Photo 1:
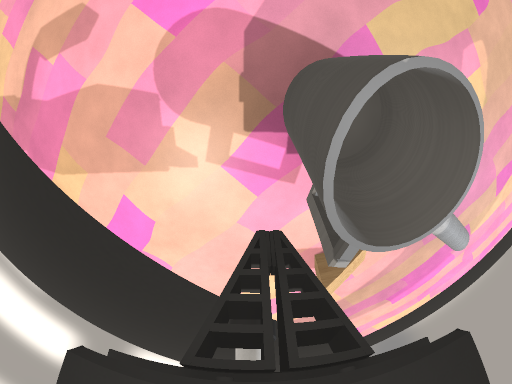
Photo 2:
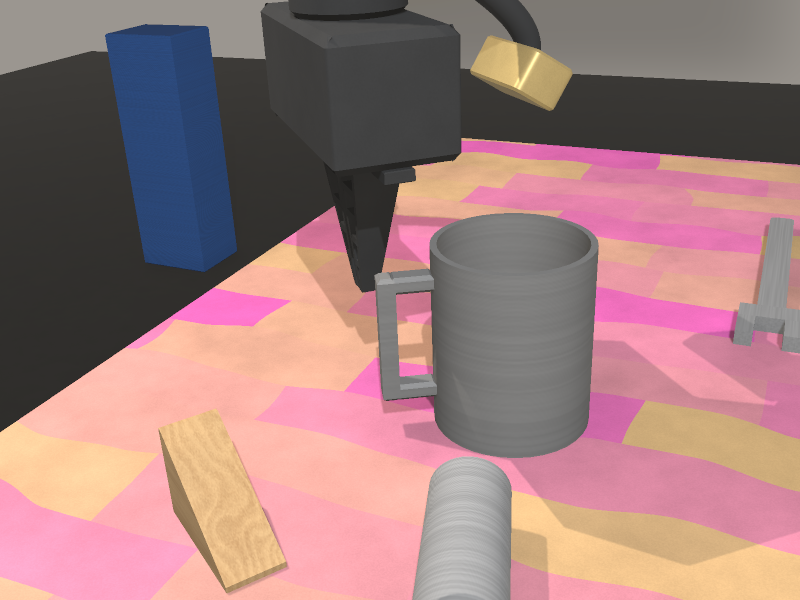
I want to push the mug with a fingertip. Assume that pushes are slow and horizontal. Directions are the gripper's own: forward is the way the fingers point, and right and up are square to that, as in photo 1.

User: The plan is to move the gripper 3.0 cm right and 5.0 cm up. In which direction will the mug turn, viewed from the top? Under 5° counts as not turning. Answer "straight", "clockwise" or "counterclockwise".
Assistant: clockwise

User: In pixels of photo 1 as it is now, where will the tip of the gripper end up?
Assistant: (337, 156)

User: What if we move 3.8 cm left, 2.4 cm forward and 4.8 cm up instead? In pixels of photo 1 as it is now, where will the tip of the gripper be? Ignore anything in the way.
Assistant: (202, 142)

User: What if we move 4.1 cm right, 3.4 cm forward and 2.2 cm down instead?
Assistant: (315, 225)

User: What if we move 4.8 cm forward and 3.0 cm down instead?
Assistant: (263, 221)

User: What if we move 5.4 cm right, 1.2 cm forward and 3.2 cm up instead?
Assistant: (360, 179)
